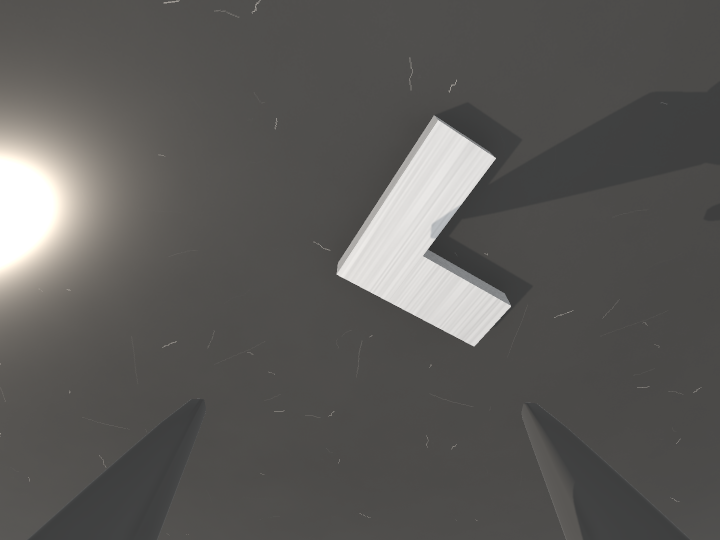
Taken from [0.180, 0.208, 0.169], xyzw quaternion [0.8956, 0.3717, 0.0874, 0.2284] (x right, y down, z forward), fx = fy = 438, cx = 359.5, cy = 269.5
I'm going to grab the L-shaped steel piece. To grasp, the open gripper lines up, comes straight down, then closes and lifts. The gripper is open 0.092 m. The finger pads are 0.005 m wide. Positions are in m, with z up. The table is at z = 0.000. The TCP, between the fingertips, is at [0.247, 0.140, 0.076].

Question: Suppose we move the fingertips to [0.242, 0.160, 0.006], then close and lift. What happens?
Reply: It's held firmly, and lifts cleanly.
